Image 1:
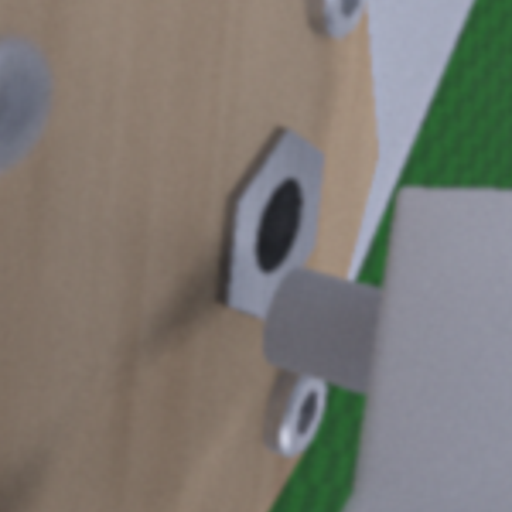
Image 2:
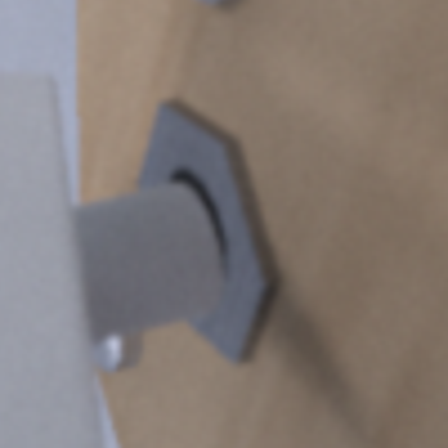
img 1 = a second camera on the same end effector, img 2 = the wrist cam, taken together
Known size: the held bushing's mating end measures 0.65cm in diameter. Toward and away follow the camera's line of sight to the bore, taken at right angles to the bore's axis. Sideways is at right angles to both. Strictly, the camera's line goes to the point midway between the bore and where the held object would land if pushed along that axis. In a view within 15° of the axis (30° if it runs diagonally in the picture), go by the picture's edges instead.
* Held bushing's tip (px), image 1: (287, 315)
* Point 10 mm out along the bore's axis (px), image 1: (408, 259)
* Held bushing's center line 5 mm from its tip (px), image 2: (103, 269)
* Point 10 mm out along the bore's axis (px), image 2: (29, 269)
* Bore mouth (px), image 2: (195, 229)
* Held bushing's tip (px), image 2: (191, 247)
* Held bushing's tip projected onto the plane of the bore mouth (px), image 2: (244, 234)

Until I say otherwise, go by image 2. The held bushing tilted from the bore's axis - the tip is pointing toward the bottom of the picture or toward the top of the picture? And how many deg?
0.0°
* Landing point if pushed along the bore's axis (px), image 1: (246, 303)
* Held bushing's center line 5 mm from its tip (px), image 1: (353, 334)

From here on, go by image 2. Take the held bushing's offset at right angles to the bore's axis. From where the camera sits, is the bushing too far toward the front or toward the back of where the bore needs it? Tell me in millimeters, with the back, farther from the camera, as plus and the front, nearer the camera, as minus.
-5.7 mm

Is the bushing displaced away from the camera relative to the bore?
No
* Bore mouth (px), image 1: (279, 225)

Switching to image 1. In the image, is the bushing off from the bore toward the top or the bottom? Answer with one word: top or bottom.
bottom

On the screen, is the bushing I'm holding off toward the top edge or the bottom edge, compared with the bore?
bottom
